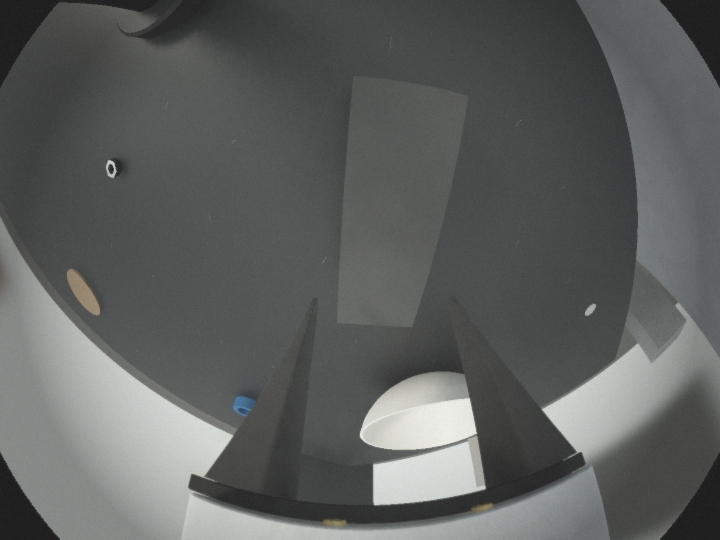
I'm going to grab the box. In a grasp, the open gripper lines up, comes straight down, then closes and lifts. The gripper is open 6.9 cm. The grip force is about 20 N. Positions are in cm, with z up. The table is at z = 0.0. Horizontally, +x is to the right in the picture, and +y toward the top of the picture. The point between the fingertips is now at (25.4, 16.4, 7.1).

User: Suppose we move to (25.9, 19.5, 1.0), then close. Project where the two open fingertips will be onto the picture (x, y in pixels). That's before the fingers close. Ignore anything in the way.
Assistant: (334, 204) and (437, 204)

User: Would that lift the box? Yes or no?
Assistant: Yes

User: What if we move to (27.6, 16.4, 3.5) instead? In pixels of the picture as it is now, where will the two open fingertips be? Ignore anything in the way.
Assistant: (360, 263) and (464, 262)

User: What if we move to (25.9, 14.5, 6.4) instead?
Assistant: (331, 317) and (446, 314)

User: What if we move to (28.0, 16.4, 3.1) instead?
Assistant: (366, 260) and (467, 259)

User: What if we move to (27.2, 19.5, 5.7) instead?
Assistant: (352, 235) and (483, 236)
